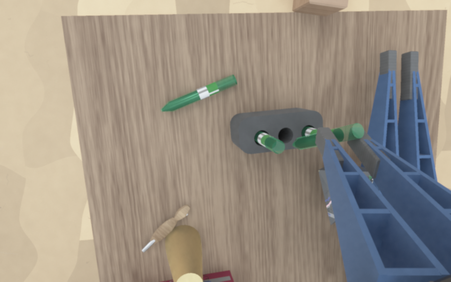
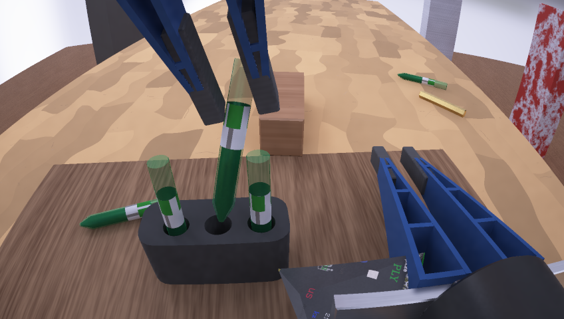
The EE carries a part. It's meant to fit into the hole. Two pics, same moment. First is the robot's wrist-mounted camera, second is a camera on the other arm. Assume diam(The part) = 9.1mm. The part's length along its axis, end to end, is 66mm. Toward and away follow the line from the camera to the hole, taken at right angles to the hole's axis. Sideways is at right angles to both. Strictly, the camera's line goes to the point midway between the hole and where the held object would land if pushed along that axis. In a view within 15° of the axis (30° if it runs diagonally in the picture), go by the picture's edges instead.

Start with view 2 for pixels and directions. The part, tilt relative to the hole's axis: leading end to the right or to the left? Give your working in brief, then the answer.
Leading end at (221, 220)
50 mm back along its center line: (239, 102)
If it were straight, that would be at (204, 113)
The difference has a component of 37.7 px to the right
At about 2.85 px/mm, that's 37.7 / 2.85 = 13.2 mm
Its back end leans asin(13.2 / 50) = 15° that way, so its leading end points to the left
Answer: Left
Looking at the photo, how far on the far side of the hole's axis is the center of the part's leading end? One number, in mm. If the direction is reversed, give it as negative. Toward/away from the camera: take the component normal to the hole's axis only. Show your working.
View 2: leading end at (221, 220), hole at (218, 224)
View 1: leading end at (293, 144), hole at (285, 135)
Let g be the gap along the axis, d the offset away from view 2's camera, and s the offset to the right in view 2
s ≈ 1.6 mm
In view 2 it looks 1.3 mm out along the axis: 0.7 g + 0.72 d - 0.01 s = 1.3
In view 1 it looks 8.5 mm out along the axis: 0.41 g - 0.56 d + 0.72 s = 8.5
Solving: g = 8.8 mm, d = -6.7 mm
Answer: -6.7
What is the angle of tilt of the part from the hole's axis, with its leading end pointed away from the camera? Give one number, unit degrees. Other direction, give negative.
-15
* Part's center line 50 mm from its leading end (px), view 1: (339, 134)
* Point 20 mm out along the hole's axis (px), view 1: (296, 139)
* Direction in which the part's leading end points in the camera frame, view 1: [-0.38, 0.14, 0.92]
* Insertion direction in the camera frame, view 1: [-0.20, -0.18, 0.96]
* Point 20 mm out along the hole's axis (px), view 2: (212, 191)
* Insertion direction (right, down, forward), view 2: [-0.01, 0.82, 0.58]
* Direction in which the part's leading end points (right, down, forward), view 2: [-0.19, 0.94, 0.29]
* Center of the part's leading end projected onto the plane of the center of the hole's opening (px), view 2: (223, 234)
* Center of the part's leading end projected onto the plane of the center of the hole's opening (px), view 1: (289, 142)
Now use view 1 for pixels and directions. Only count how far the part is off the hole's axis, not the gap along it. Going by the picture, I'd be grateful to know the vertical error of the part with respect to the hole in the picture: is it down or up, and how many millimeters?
Down, 4.2 mm
